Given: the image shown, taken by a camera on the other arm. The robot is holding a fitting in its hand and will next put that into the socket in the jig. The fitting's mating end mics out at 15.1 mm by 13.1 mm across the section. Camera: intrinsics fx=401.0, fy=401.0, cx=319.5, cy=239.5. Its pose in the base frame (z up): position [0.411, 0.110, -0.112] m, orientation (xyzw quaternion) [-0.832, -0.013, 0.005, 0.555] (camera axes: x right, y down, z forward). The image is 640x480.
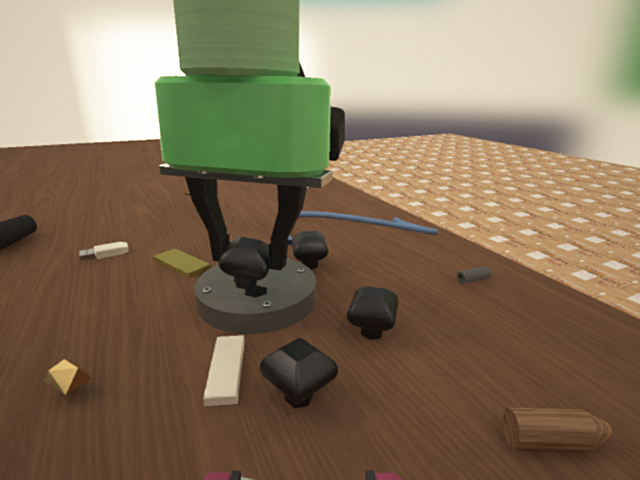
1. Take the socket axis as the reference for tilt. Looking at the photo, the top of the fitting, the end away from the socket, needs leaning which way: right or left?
left
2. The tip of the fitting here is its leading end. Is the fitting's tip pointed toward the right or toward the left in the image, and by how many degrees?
Toward the left, 9.1°
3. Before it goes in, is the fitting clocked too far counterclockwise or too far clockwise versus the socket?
counterclockwise
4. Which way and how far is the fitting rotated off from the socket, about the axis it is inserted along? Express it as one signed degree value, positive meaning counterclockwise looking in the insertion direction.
+18.2°
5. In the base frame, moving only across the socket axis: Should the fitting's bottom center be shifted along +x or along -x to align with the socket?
+x
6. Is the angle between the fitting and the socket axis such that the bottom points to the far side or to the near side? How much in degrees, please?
5.0 deg to the far side
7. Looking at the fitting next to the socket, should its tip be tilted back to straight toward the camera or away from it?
Its tip should be tilted back toward the camera.
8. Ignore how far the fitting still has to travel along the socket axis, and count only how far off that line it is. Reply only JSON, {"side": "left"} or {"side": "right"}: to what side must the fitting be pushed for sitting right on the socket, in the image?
{"side": "right"}
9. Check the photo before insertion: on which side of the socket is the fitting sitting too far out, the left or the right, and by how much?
The left, 7.0 mm
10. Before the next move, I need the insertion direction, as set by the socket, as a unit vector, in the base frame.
[0.00, 0.00, -1.00]
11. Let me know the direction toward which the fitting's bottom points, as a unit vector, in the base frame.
[-0.17, 0.05, -0.98]
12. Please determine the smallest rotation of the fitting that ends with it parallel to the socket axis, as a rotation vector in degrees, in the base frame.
[-3, -10, 0]
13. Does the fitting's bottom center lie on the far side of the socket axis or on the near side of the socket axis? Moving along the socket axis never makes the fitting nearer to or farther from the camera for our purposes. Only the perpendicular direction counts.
Near side
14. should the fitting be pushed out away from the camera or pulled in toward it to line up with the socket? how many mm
pushed out away from the camera, 10.8 mm
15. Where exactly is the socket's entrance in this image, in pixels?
(256, 291)
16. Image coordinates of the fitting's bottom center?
(244, 283)
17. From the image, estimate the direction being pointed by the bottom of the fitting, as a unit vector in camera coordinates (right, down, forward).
[-0.18, 0.89, 0.43]
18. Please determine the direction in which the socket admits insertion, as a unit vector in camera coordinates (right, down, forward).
[-0.01, 0.92, 0.38]
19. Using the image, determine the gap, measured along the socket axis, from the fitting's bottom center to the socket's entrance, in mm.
12.3
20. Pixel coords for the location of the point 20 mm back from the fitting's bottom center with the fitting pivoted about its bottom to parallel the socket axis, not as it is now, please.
(242, 256)
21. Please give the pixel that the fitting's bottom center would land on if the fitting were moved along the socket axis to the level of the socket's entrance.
(246, 300)
